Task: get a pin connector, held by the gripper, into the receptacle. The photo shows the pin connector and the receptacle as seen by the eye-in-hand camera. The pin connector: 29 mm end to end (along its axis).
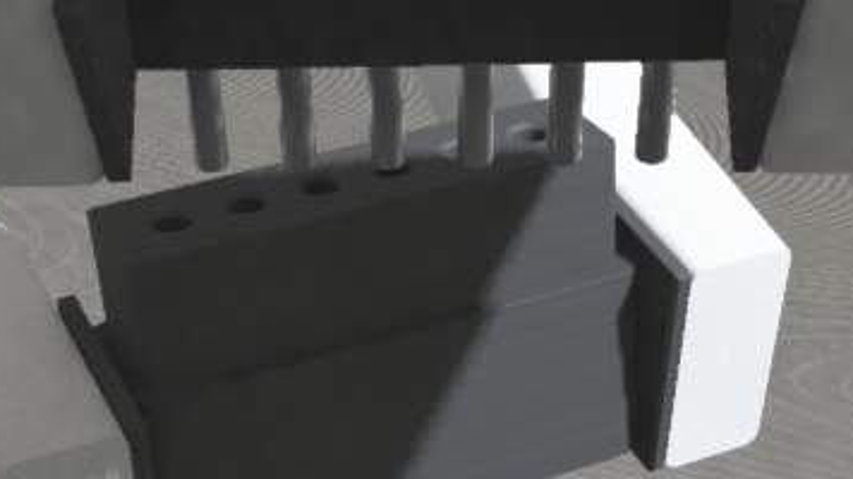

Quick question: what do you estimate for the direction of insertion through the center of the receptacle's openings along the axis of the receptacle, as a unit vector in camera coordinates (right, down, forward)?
[0.05, 0.78, 0.62]

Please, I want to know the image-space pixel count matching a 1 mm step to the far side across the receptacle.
6.7

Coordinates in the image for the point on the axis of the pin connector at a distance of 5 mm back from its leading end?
(430, 84)

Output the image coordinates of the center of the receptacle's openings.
(356, 175)

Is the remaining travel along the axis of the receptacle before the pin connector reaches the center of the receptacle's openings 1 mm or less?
no

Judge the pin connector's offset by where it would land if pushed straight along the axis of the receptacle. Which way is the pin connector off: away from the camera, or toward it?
toward

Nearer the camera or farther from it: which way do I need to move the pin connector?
Farther from it.

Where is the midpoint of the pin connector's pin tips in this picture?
(431, 158)

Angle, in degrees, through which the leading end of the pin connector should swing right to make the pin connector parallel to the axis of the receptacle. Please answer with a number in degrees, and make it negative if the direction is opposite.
1

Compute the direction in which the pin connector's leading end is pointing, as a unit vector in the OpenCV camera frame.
[0.01, 0.65, 0.76]

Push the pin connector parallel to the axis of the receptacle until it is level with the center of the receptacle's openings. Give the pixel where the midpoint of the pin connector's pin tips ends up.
(436, 260)

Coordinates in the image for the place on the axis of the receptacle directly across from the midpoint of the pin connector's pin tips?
(348, 79)

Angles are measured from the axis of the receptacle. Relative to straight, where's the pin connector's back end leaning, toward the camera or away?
It's leaning toward the camera.

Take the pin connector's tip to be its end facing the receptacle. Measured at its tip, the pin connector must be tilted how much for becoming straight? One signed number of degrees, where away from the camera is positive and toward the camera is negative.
-11°

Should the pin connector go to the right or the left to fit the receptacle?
It should go to the left.

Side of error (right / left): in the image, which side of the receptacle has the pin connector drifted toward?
Right

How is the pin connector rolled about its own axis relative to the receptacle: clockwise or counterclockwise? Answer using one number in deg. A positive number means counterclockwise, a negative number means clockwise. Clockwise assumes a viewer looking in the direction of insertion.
-25
